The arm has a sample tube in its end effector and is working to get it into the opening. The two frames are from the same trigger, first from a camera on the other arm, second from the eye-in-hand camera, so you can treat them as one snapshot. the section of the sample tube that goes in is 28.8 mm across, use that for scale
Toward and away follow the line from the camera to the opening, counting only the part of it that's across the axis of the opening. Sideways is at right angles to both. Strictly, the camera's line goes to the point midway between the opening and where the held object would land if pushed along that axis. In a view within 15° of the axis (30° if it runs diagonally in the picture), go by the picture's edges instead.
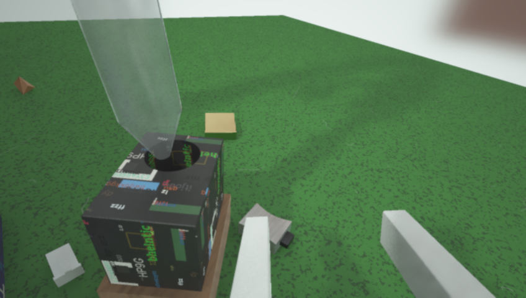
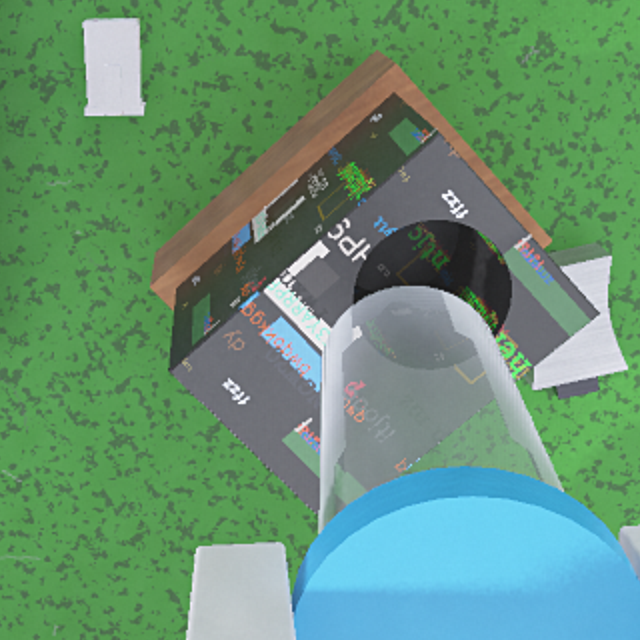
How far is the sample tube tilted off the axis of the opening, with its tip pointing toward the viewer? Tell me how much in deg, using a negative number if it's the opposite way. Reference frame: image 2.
-4
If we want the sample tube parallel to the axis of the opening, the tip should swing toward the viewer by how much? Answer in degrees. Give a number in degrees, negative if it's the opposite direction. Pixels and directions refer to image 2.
4
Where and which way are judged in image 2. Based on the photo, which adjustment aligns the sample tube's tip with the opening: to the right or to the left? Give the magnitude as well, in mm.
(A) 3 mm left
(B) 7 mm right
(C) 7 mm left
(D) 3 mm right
B
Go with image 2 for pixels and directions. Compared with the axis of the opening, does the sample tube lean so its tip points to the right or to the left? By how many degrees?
right, 4 degrees
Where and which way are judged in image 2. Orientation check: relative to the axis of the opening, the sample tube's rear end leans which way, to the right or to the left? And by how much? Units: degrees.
left, 4 degrees
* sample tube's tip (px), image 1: (163, 155)
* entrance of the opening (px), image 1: (173, 154)
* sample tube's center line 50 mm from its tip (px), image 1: (134, 60)
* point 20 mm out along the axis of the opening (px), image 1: (168, 122)
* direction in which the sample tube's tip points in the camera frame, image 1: [0.01, 0.80, 0.61]
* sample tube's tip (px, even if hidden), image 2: (399, 319)
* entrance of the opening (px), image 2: (432, 296)
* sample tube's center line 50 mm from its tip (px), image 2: (422, 432)
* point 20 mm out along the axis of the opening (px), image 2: (455, 334)
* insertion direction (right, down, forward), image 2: [0.01, -0.30, 0.95]
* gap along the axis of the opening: 4 mm
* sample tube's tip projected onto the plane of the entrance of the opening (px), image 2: (395, 311)
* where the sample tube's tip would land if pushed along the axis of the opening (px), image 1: (164, 161)
